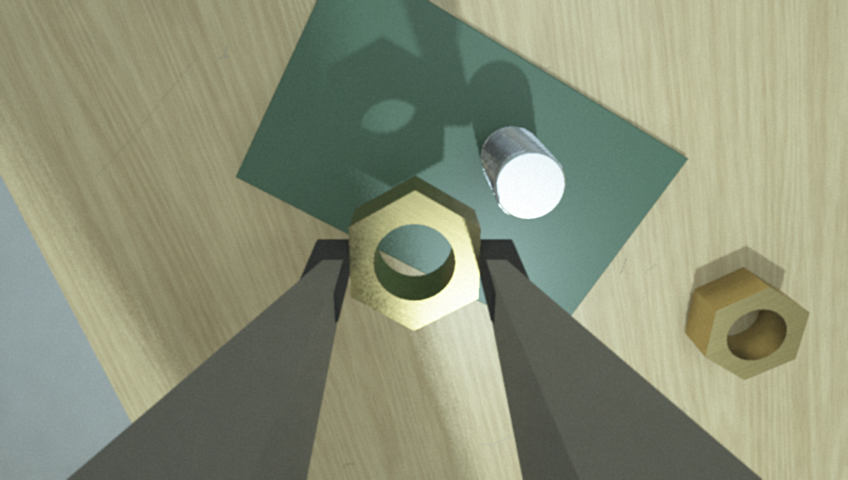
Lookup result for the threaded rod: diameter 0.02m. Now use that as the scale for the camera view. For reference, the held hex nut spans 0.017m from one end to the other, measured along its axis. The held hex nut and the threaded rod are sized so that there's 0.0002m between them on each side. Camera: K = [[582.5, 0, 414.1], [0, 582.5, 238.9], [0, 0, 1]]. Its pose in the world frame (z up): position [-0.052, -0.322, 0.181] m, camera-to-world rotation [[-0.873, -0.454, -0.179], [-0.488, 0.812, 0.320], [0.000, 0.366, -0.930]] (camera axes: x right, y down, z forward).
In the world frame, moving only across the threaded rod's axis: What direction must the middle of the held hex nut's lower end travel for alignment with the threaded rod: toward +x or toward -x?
-x

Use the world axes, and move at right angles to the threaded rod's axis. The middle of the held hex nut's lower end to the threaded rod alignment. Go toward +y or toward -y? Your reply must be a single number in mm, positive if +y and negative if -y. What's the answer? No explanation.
-28.0

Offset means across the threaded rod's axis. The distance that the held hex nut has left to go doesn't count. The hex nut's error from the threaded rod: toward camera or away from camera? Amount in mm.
Away from camera, 4.6 mm.

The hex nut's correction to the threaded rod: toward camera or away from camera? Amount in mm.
Toward camera, 4.6 mm.
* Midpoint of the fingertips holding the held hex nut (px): [414, 251]
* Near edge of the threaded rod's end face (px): [522, 155]
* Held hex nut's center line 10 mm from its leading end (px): [414, 253]

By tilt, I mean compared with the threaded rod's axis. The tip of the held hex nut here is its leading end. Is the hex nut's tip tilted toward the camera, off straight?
No.

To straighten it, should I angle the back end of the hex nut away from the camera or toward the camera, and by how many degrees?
Away from the camera, 3 degrees

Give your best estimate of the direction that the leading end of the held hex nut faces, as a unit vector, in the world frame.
[-0.03, 0.04, -1.00]
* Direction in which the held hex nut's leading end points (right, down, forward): [0.00, -0.32, 0.95]

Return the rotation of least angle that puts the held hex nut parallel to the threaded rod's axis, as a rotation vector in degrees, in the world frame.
[-2, -2, 0]
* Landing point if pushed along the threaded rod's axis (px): [414, 235]
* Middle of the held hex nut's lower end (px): [414, 241]
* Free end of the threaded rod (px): [530, 186]
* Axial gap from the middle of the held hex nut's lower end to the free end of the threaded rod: 4.1 mm

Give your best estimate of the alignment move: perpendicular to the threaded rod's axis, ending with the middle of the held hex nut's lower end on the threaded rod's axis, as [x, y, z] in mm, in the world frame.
[-20.4, -28.0, 0.0]
